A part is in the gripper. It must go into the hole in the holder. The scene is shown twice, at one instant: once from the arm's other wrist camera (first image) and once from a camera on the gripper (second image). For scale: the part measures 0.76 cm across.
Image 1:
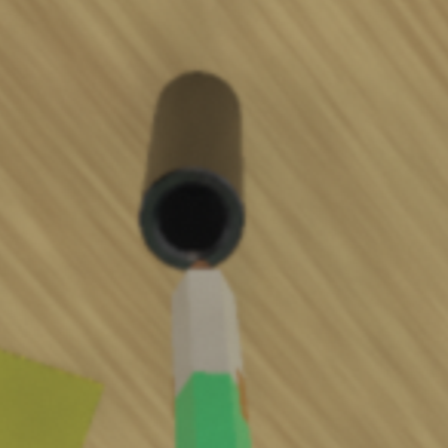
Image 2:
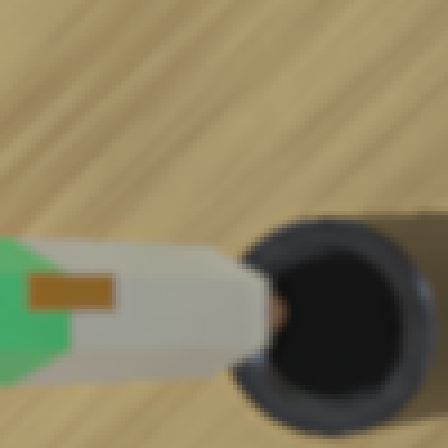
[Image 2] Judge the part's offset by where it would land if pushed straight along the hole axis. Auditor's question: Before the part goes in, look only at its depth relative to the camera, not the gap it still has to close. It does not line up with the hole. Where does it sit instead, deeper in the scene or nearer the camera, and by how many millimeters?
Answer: Nearer the camera, 1.5 mm
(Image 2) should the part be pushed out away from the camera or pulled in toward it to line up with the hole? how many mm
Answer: pushed out away from the camera, 1.5 mm
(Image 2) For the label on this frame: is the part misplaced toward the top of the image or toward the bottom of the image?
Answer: Top
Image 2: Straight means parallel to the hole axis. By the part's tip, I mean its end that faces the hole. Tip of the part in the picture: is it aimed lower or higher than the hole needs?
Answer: lower
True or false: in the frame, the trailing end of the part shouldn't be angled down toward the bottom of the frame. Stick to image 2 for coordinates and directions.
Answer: False
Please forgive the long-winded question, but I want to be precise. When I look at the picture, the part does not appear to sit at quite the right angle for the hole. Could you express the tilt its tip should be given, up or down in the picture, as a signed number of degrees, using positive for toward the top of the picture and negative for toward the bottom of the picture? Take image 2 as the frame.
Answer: +2°
